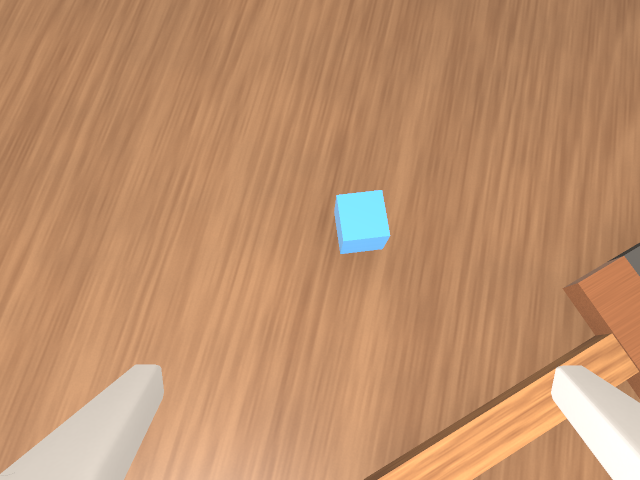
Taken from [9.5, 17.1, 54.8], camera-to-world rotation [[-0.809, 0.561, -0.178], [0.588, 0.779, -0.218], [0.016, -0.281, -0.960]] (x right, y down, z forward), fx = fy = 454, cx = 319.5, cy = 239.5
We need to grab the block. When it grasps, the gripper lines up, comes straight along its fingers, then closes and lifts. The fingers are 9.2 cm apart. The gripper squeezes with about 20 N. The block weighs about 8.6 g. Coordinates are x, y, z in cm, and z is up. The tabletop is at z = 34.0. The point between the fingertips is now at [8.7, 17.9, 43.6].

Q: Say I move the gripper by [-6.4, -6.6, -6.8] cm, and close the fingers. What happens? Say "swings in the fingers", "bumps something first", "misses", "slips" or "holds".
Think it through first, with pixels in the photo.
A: Open fingertips: [262, 158] and [473, 160]
Their height above the table: 2.8 cm
Way in: clear.
Between the pads: nothing. They close 0.8 cm to the side of it.
Answer: misses
